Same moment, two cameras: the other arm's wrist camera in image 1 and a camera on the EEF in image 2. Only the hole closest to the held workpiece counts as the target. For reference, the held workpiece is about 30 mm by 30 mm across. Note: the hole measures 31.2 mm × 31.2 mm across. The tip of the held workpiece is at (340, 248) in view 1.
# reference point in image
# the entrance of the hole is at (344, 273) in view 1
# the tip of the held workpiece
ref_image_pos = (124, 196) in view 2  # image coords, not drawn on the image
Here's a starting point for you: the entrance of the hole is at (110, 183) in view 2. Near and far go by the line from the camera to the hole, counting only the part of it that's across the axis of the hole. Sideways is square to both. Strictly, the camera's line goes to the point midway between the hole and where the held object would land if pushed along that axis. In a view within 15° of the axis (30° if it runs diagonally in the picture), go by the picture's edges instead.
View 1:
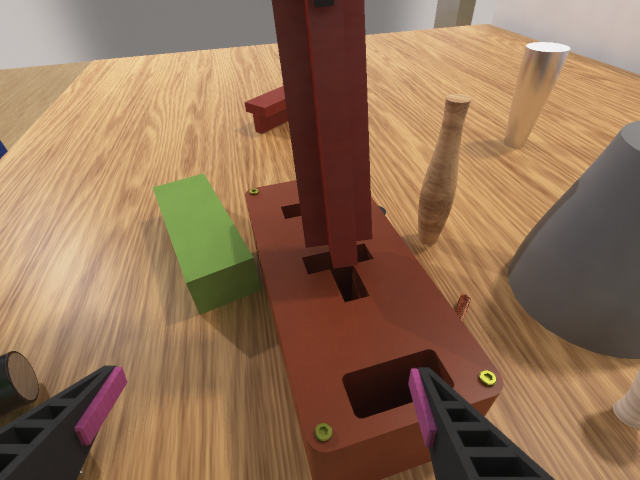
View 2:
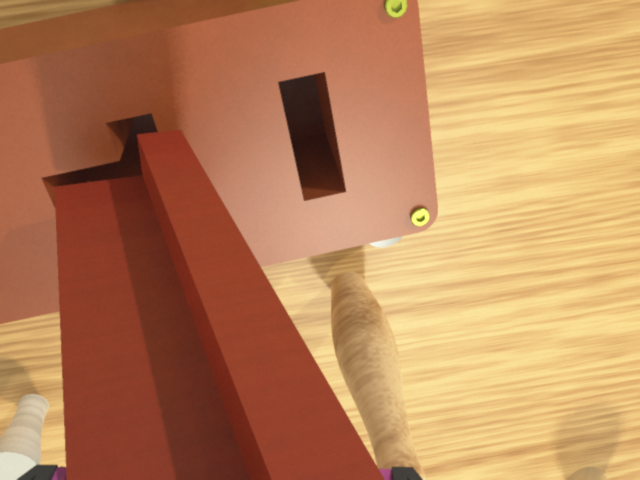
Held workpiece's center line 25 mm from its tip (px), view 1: (336, 194)
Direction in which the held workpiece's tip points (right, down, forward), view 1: [0.10, 0.87, 0.48]
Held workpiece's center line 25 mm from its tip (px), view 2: (136, 242)
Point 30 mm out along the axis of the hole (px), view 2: (89, 243)
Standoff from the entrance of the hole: 10 mm
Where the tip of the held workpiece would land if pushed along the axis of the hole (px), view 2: (129, 179)
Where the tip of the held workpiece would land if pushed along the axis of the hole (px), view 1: (340, 265)

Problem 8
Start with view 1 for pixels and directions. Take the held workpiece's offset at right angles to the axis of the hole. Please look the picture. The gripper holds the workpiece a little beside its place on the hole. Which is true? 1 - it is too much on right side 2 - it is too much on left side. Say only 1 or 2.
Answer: 2

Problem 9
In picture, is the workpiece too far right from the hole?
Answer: No

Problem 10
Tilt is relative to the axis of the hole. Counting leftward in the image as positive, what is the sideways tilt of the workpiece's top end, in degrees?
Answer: 4°

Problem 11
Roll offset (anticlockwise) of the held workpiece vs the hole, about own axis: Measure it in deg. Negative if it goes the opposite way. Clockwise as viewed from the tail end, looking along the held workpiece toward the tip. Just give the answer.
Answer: -11

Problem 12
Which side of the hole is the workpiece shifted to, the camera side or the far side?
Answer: The far side, 5 mm.

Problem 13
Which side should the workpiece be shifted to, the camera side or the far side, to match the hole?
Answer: The camera side, 5 mm.

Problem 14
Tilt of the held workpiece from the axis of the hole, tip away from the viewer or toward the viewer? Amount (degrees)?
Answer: 13 degrees toward

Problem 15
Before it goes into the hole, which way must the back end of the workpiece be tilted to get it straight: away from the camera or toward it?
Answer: The back end must be tilted 13° toward the camera.

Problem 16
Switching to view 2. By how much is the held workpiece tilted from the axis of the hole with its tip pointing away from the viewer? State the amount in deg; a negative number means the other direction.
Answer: 8

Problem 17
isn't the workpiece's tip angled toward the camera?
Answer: no

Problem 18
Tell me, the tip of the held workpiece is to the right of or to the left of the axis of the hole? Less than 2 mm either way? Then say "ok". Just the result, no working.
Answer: Right

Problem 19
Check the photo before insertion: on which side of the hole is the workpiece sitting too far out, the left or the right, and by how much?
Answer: The right, 4 mm
